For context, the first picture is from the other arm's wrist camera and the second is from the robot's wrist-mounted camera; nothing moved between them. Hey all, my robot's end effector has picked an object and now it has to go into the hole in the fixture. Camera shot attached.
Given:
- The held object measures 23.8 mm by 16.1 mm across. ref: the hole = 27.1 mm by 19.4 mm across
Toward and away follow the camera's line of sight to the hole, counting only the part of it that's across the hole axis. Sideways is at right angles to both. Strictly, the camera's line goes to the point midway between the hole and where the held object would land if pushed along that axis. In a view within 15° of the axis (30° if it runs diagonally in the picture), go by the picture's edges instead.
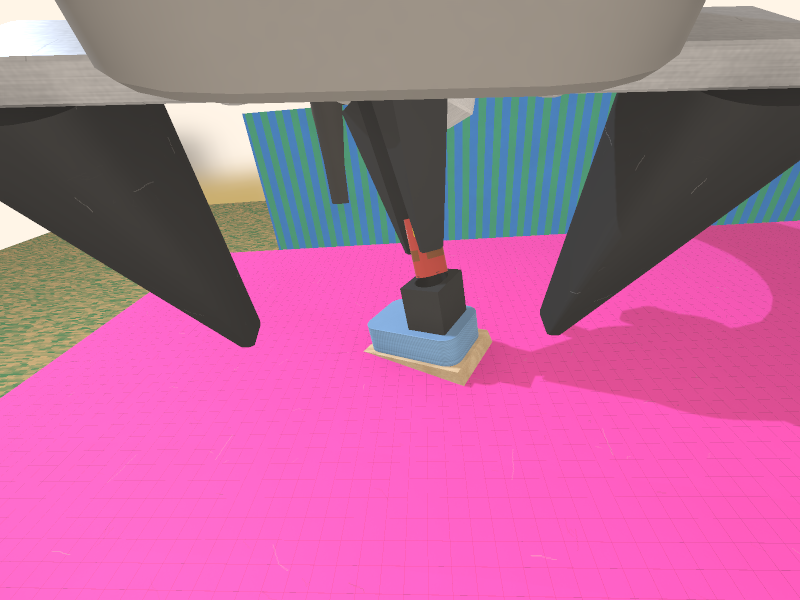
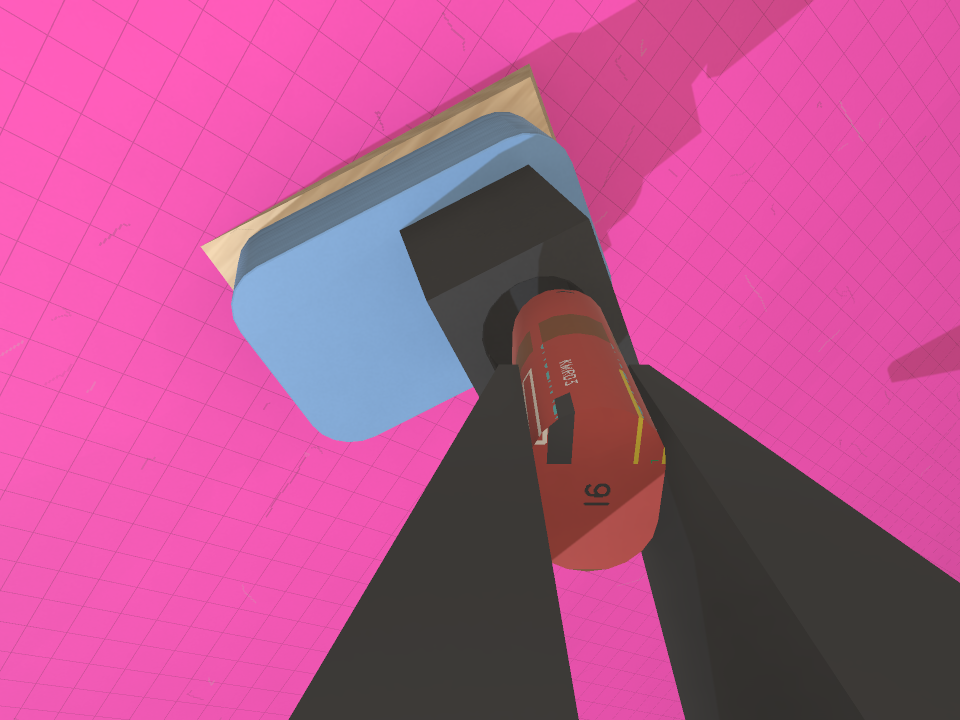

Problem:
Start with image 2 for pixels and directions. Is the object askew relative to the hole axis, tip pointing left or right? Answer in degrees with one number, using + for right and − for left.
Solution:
+8
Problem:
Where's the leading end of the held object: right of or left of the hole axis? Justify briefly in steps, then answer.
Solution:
Tip at (558, 353), hole at (545, 345)
Gap along the axis ≈ 3.8 mm
Pushed straight in, it lands at (551, 343)
Its miss has a component of 6.3 px right
Scale that way ≈ 5.65 px/mm
Offset = 6.3 / 5.65 = 1.1 mm
=> Right
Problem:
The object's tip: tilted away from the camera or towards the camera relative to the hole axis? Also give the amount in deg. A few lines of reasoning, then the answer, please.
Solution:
Tip at (558, 353)
30 mm back along its center line: (582, 448)
If it were straight, that would be at (631, 464)
The difference has a component of 33.7 px towards the camera
At about 5.28 px/mm, that's 33.7 / 5.28 = 6.4 mm
Its back end leans asin(6.4 / 30) = 12° that way, so its tip points away from the camera
=> 12° away
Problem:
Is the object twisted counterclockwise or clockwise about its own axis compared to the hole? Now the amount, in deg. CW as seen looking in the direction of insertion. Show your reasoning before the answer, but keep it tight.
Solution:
Across its tip, its midline runs from (512, 353) to (604, 353)
Matched to the hole, that would run from (515, 370) to (602, 336)
So it's rolled about 24° clockwise
=> 24° clockwise
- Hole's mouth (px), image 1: (431, 278)
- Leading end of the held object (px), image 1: (432, 273)
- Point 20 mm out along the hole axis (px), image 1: (427, 252)
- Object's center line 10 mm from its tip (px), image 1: (429, 259)
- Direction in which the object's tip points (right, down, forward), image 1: [0.22, 0.96, 0.19]
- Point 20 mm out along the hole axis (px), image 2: (586, 409)
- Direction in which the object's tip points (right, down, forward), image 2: [0.00, -0.43, 0.90]
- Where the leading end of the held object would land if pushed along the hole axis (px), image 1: (432, 278)
